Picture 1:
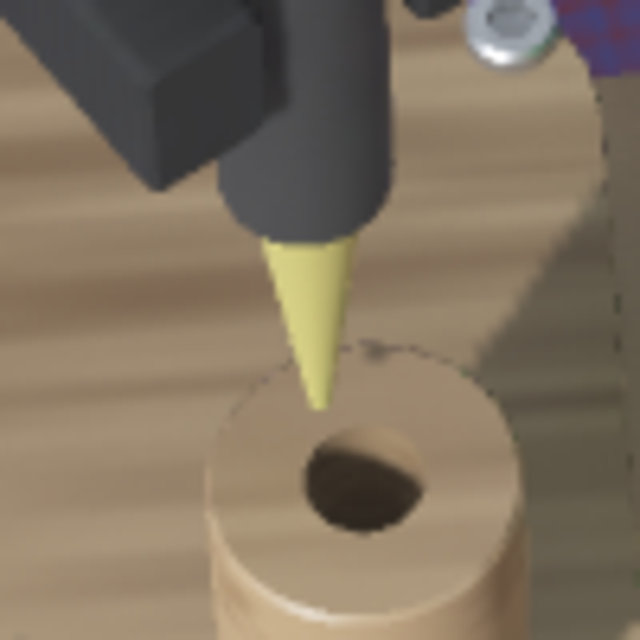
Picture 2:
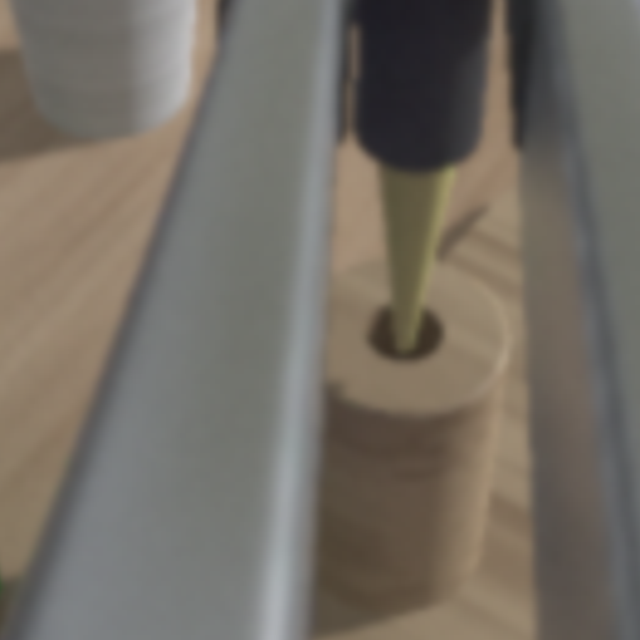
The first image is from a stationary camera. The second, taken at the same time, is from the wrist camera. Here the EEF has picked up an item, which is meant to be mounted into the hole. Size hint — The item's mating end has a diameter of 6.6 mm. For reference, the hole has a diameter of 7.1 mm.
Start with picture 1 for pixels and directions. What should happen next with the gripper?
Move the item 2 mm to the right and 4 mm toward the viewer. Then guide it straight in.
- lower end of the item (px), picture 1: (321, 399)
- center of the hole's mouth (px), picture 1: (365, 479)
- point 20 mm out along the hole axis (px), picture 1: (355, 299)
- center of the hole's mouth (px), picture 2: (404, 331)
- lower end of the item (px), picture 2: (403, 346)
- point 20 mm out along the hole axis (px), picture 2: (414, 164)
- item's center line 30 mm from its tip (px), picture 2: (420, 72)
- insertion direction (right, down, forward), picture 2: [-0.02, 0.80, 0.60]
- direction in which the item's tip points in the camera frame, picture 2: [-0.02, 0.80, 0.60]
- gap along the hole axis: 3 mm
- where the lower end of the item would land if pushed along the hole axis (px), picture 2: (402, 369)
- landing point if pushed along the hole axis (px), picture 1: (322, 426)
